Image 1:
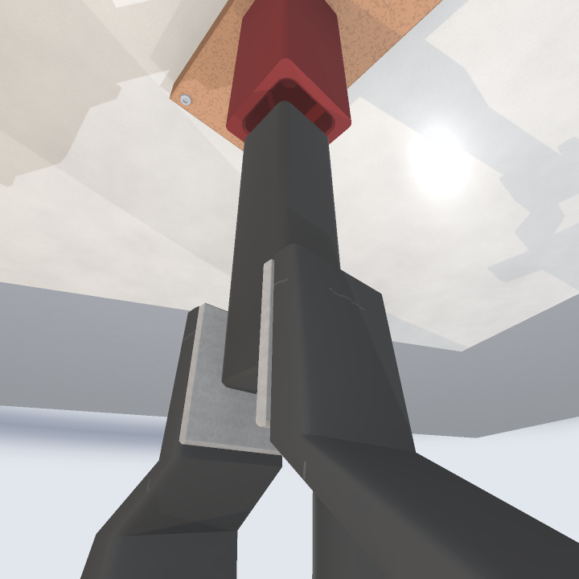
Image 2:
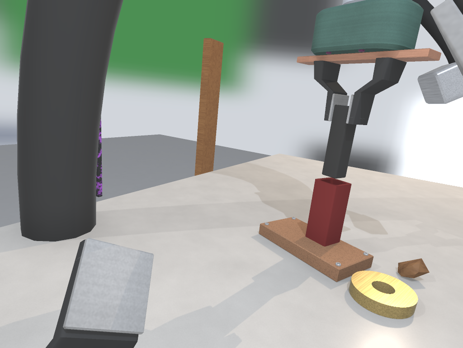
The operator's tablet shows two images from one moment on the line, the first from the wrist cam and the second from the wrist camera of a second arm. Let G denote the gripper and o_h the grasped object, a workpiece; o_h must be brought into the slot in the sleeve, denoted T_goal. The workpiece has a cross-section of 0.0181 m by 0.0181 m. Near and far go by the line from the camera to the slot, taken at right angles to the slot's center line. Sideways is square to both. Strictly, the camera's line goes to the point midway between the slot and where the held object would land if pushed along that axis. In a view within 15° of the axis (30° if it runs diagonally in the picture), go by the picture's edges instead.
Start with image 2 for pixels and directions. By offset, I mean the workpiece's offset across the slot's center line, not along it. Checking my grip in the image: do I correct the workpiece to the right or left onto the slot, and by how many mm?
Right, 0.8 mm
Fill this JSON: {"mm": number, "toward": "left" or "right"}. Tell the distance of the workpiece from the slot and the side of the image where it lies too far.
{"mm": 0.8, "toward": "left"}
